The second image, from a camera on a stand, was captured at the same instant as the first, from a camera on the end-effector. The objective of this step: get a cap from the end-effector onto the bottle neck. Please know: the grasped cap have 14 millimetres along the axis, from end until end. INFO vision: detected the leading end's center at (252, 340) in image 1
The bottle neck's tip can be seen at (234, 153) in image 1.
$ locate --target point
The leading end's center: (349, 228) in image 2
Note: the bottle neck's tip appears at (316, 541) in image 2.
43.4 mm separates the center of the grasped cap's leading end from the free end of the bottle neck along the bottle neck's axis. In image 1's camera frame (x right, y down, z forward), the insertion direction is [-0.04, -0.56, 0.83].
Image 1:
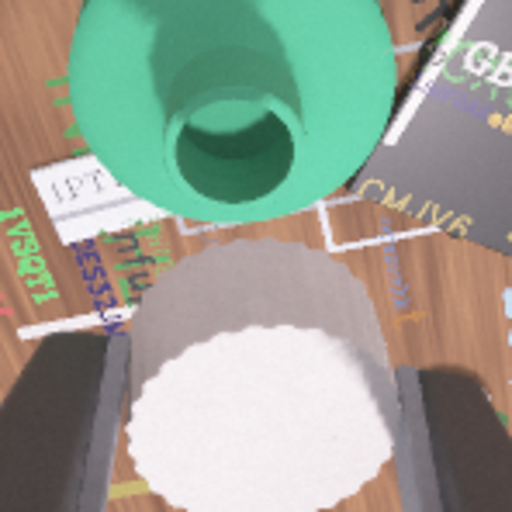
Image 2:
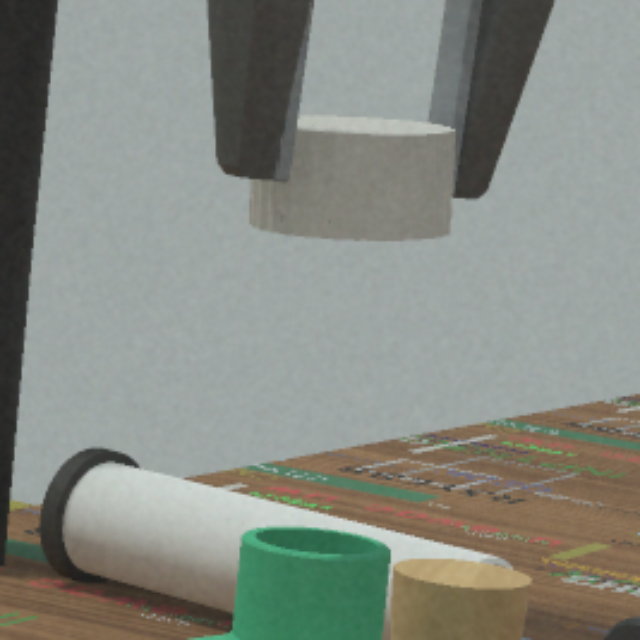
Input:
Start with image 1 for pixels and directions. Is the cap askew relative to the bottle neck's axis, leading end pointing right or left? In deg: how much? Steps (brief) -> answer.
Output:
Leading end at (252, 340)
10 mm back along its center line: (262, 404)
If it were straight, that would be at (255, 403)
The difference has a component of 6.4 px right
At about 9.99 px/mm, that's 6.4 / 9.99 = 0.6 mm
Its rear end leans asin(0.6 / 10) = 3° that way, so its leading end points left
Answer: Left, 3 degrees
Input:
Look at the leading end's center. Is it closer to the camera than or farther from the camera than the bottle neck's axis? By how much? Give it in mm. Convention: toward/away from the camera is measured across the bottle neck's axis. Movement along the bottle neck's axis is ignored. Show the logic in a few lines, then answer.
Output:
Image 1: leading end at (252, 340), bottle neck at (234, 153)
Image 2: leading end at (349, 228), bottle neck at (316, 541)
Let g be the gap along the axis, d the offset away from image 1's camera, and s the offset to the right in image 1
s ≈ 1.4 mm
In image 1 it looks 20.1 mm out along the axis: 0.49 g + 0.87 d - 0.01 s = 20.1
In image 2 it looks 42.3 mm out along the axis: 0.98 g + 0.12 d - 0.14 s = 42.3
Solving: g = 43.5 mm, d = -1.4 mm
Answer: Closer, 1.4 mm
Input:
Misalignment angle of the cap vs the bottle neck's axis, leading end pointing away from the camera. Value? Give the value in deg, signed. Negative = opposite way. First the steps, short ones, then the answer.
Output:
Leading end at (252, 340)
10 mm back along its center line: (262, 404)
If it were straight, that would be at (255, 403)
The difference has a component of 1.7 px farther from the camera
At about 7.43 px/mm, that's 1.7 / 7.43 = 0.2 mm
Its rear end leans asin(0.2 / 10) = 1° that way, so its leading end points closer to the camera
Answer: -1
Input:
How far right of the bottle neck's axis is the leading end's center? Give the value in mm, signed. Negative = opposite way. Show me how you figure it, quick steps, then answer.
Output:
Leading end at (252, 340), bottle neck at (234, 153)
Gap along the axis ≈ 43.4 mm
Pushed straight on, it lands at (244, 144)
Its miss has a component of 9.9 px right
Scale that way ≈ 7.09 px/mm
Offset = 9.9 / 7.09 = 1.4 mm
Answer: +1.4
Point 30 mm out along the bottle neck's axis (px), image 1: (238, 277)
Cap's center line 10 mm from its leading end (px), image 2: (353, 153)
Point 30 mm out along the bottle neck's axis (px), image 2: (338, 325)
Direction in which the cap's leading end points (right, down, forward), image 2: [-0.05, 0.98, 0.20]
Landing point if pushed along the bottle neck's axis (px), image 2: (317, 544)
